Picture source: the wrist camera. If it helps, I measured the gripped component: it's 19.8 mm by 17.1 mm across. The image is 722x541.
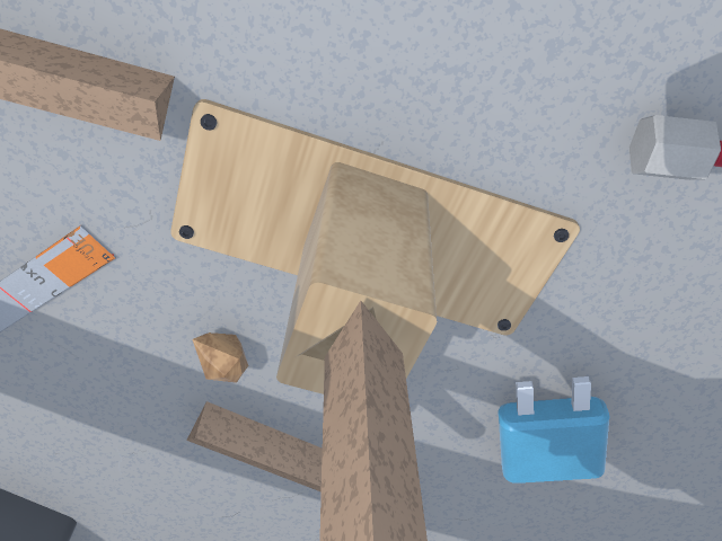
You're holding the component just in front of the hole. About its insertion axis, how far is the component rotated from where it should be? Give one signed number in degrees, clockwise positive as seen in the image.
-21°

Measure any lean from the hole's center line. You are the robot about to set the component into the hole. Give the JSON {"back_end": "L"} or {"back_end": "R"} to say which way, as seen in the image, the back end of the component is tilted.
{"back_end": "R"}

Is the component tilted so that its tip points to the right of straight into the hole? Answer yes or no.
no

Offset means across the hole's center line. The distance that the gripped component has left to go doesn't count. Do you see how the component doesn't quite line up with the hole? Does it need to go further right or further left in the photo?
It needs to go further left.

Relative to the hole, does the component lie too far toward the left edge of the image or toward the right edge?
It lies too far toward the right edge.

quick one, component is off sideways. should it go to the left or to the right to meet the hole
to the left

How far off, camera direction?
8 mm too close to the camera.

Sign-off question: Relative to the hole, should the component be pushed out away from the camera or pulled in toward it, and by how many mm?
Out away from the camera, 8 mm

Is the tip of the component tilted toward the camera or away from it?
away
